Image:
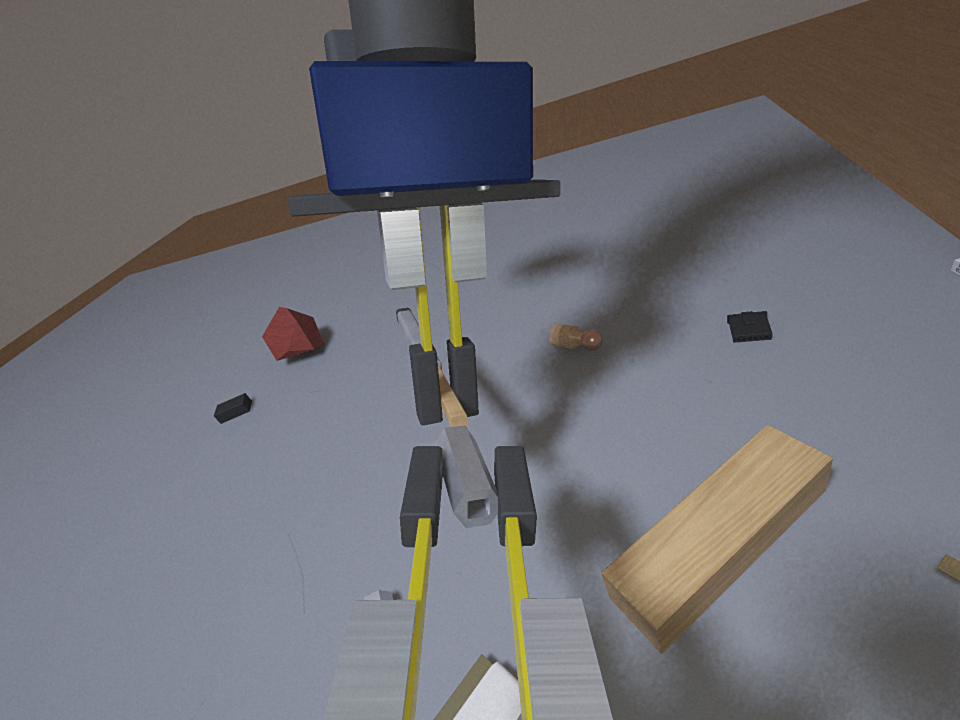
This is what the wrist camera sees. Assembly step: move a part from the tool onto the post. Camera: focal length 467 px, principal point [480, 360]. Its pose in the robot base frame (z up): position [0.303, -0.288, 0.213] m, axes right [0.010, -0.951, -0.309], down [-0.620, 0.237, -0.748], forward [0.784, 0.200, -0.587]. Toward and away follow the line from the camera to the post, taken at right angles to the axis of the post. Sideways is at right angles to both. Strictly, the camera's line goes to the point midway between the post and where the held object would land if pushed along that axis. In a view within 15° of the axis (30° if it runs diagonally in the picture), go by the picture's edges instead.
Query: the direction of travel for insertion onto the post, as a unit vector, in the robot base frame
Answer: [0.92, 0.36, -0.16]

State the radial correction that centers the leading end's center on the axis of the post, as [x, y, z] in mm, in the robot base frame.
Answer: [1.5, -4.5, -1.9]

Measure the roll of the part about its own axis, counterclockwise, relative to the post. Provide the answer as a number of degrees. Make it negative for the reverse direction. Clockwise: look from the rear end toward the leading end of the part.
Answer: -3

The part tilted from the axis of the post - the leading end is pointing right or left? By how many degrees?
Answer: 3° right

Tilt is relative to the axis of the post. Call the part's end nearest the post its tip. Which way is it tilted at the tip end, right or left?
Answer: right

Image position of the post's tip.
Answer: [459, 423]

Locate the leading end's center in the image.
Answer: [454, 441]

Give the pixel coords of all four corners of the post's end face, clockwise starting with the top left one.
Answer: [451, 417], [466, 414], [467, 428], [452, 431]

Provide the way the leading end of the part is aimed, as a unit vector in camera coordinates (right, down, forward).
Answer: [-0.24, -0.37, 0.90]

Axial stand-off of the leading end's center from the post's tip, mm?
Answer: 12.9 mm

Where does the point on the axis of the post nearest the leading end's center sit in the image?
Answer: [468, 439]

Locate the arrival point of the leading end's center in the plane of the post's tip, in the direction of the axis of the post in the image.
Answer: [447, 425]
